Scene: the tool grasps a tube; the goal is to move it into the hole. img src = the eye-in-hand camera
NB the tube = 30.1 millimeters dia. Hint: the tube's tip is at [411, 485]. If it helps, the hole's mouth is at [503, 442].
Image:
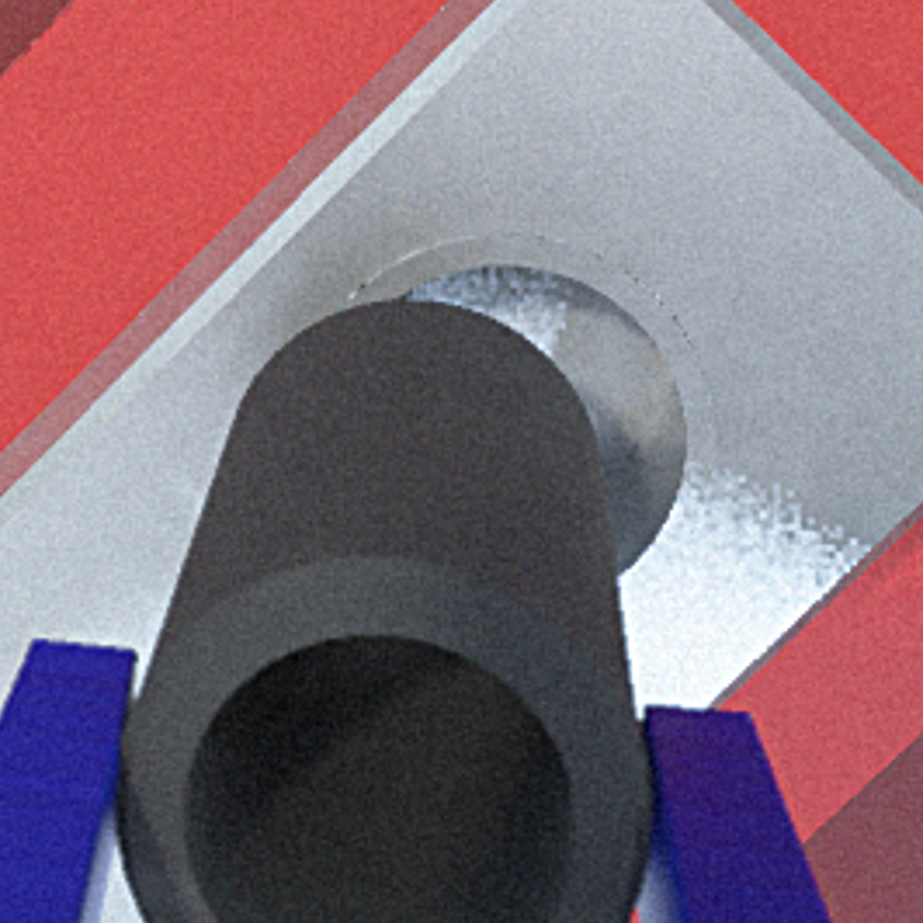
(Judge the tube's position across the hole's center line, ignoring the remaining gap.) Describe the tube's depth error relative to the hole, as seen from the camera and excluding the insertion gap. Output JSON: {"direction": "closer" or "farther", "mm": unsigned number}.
{"direction": "closer", "mm": 0.9}
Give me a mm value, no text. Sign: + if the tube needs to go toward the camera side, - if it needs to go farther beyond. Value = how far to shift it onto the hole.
-0.9
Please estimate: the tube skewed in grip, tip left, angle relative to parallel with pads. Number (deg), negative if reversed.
-3
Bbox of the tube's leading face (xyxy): [223, 300, 602, 666]
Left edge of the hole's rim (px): [322, 458]
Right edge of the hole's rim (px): [685, 427]
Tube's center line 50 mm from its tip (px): [383, 777]
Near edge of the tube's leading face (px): [393, 299]
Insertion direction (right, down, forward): [0.05, -0.12, 0.99]
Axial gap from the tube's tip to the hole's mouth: 10.8 mm
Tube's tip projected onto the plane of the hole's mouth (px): [410, 440]
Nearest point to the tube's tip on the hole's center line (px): [510, 488]
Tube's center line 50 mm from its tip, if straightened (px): [424, 787]
